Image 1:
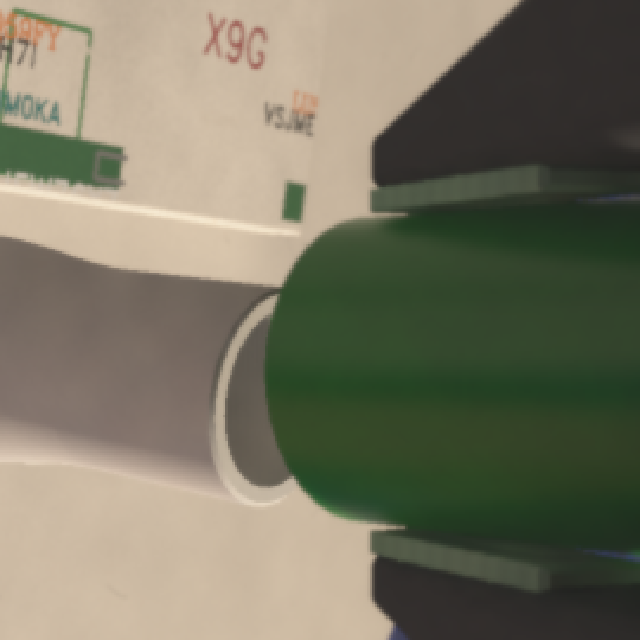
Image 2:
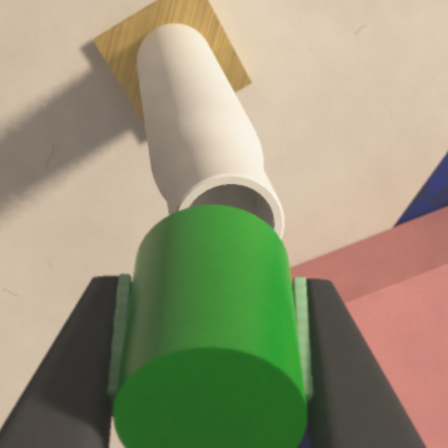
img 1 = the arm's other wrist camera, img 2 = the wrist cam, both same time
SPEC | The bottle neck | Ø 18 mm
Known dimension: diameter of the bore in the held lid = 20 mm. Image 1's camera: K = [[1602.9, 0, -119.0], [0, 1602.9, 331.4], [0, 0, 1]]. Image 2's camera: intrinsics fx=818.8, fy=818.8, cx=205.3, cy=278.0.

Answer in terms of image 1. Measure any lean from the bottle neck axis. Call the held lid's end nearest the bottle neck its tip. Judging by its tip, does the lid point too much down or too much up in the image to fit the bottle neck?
down
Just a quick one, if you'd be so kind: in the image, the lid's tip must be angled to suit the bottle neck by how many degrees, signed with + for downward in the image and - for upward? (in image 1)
-6°
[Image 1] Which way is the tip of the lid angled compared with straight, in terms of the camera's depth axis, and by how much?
Away from the camera, 10°
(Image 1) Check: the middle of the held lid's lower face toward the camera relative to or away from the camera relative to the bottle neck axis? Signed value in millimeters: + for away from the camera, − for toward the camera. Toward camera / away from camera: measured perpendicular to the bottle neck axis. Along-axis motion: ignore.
-3.1
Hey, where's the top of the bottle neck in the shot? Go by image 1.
(278, 398)
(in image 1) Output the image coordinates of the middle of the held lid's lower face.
(367, 369)
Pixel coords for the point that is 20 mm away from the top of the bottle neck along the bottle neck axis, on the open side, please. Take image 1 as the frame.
(515, 439)
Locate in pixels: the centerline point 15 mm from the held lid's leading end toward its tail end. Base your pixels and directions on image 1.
(545, 373)
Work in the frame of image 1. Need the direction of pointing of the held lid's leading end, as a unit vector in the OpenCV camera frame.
[-0.56, 0.00, 0.83]
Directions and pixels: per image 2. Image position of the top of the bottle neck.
(228, 227)
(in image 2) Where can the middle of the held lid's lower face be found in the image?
(212, 270)
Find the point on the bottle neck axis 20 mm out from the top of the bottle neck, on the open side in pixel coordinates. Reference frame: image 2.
(247, 285)
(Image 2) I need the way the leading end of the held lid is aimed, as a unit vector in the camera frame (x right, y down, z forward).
[0.01, -0.59, 0.81]
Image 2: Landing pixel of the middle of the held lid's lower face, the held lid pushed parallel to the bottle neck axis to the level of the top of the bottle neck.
(205, 244)
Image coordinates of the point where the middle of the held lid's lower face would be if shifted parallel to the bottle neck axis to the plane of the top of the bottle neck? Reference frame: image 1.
(264, 353)
